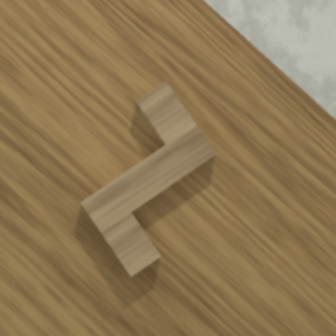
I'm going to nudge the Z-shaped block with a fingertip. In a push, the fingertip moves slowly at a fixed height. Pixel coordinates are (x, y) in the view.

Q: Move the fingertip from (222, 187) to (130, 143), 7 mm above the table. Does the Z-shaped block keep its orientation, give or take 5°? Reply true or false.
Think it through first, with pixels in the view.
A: In the view, it goes mostly left.
The center of mass is at (148, 178).
The push's line passes above the center of mass.
Pushing left, above the center of mass, turns it counterclockwise.
Answer: false
